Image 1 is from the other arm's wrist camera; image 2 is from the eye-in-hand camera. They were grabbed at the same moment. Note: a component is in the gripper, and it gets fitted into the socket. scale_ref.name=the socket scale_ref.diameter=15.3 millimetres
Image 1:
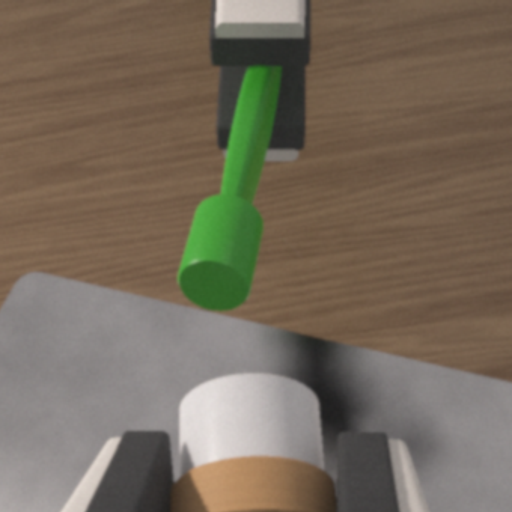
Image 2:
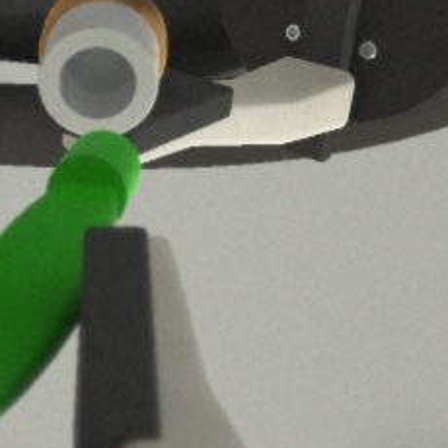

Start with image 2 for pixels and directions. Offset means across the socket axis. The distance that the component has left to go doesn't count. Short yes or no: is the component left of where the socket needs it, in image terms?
No
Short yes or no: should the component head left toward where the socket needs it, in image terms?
Yes
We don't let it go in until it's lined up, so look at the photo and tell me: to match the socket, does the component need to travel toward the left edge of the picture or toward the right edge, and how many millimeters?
Toward the left edge, 3 mm
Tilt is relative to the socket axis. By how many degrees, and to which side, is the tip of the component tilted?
8° to the right
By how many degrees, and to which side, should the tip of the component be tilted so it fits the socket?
8° to the left
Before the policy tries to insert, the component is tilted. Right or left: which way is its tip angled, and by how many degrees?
Right, 8 degrees
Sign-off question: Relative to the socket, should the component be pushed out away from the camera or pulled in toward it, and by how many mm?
In toward the camera, 5 mm
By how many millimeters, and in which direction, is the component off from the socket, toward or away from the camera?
5 mm away from the camera
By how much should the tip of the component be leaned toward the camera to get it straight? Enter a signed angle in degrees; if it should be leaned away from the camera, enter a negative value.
10°
